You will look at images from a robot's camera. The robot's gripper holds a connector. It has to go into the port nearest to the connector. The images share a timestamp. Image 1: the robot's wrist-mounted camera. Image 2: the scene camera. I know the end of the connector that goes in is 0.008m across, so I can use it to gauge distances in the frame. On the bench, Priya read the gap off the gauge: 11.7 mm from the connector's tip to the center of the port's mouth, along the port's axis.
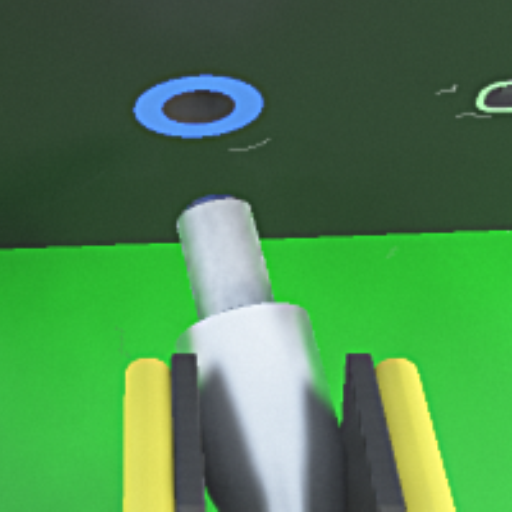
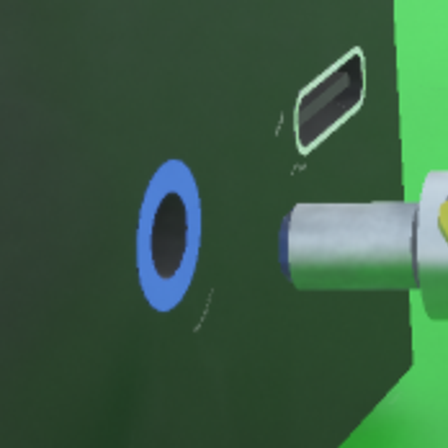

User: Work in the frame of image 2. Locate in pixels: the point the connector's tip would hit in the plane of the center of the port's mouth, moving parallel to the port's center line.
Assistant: (171, 237)
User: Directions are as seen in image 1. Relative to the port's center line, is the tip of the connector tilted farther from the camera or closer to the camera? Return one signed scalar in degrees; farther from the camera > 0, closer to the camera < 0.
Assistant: +1
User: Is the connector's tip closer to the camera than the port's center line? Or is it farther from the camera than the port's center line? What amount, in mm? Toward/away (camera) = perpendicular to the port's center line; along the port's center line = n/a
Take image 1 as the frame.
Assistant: Farther, 0.4 mm
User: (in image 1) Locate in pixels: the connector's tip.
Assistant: (211, 206)
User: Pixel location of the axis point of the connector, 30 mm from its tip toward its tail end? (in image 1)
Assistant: (282, 496)
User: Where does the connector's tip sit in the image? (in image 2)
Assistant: (286, 246)
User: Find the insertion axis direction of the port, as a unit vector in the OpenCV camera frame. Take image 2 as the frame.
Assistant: [-0.95, -0.06, 0.30]
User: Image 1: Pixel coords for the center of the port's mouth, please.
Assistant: (198, 107)
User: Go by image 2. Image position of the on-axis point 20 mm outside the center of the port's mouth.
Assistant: (366, 251)
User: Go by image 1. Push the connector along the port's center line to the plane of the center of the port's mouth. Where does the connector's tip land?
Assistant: (203, 108)
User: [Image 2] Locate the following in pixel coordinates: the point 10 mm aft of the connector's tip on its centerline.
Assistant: (390, 245)
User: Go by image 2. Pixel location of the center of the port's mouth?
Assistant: (169, 235)
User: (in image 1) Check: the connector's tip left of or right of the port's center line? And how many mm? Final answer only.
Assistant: Right, 0.6 mm
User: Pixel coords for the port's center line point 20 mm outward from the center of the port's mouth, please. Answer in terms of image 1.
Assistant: (211, 280)
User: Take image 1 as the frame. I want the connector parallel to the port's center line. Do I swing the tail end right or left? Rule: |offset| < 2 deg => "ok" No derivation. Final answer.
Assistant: Left
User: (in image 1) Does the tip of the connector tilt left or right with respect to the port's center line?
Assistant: Left
